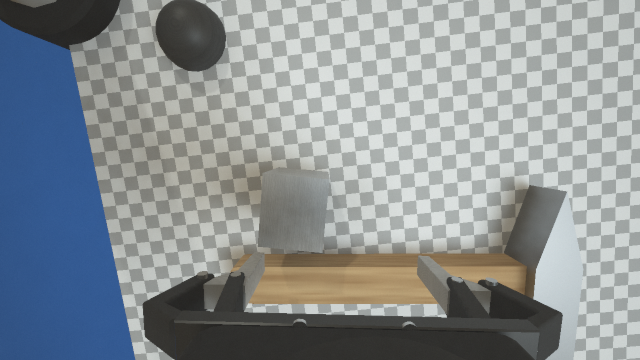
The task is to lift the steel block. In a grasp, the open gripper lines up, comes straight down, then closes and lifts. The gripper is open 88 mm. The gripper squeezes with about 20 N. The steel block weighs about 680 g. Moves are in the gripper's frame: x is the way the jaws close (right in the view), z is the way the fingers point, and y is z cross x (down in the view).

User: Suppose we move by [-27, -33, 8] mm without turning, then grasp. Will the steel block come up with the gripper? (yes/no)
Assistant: yes

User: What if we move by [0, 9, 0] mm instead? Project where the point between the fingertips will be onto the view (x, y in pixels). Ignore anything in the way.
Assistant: [340, 279]

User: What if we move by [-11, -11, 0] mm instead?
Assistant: [322, 244]

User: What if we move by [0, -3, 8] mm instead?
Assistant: [339, 252]

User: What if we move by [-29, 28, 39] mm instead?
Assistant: [297, 275]
